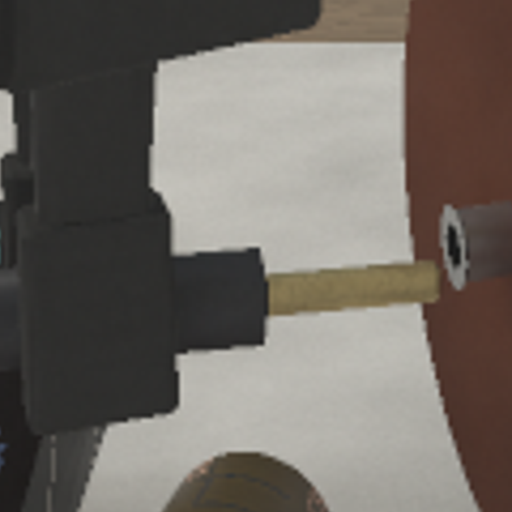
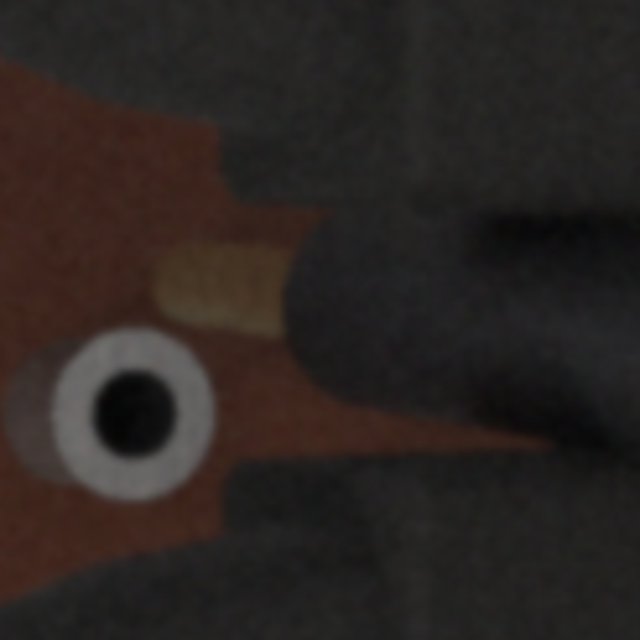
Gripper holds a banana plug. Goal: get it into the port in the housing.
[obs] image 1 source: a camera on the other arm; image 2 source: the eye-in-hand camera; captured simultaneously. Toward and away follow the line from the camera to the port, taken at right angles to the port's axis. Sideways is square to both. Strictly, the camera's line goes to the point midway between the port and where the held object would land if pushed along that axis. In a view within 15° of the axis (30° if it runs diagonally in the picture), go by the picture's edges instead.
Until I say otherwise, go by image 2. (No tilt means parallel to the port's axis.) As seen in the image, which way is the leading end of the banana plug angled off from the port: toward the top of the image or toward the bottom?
top

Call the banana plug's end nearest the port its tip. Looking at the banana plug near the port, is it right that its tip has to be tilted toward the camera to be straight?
Yes

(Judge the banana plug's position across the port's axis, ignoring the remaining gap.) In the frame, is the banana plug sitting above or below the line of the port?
Above

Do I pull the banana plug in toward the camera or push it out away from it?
Pull it in toward the camera, 0.6 mm.

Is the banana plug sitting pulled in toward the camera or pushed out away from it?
Pushed out away from the camera, 0.6 mm.

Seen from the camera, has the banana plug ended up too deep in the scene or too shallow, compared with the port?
Too deep
